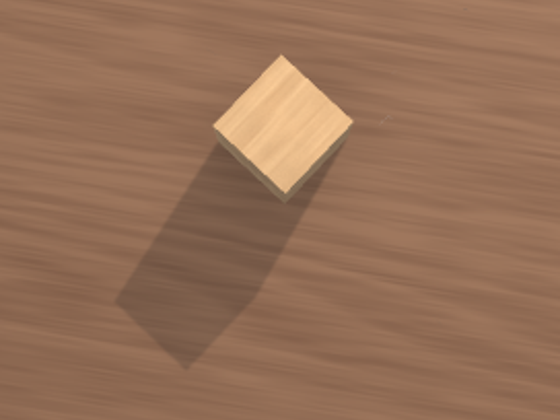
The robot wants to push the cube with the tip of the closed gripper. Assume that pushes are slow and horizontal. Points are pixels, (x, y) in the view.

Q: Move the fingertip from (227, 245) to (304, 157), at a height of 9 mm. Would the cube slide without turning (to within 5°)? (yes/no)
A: no
